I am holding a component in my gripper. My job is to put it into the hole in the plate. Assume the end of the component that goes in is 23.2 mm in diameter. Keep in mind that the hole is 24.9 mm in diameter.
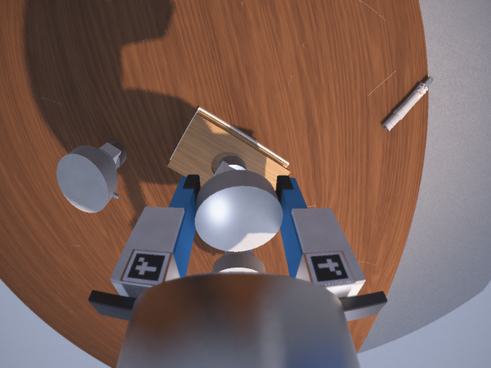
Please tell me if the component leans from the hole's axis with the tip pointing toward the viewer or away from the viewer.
Toward
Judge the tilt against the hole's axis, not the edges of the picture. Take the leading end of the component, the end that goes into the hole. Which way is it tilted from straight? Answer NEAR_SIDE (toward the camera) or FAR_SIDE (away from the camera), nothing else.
NEAR_SIDE
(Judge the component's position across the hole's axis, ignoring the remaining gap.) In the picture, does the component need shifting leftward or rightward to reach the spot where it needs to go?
It needs shifting leftward.
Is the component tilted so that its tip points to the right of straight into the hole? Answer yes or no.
no
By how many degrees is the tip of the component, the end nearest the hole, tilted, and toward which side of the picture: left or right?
6° to the left
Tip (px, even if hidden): (231, 168)
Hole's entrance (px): (227, 166)
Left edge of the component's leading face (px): (216, 167)
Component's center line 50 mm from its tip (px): (237, 210)
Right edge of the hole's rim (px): (243, 168)
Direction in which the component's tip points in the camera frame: [-0.13, -0.55, 0.83]
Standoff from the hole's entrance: 0.003 m
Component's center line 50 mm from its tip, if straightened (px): (228, 205)
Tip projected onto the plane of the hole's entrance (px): (231, 166)
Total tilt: 7 degrees
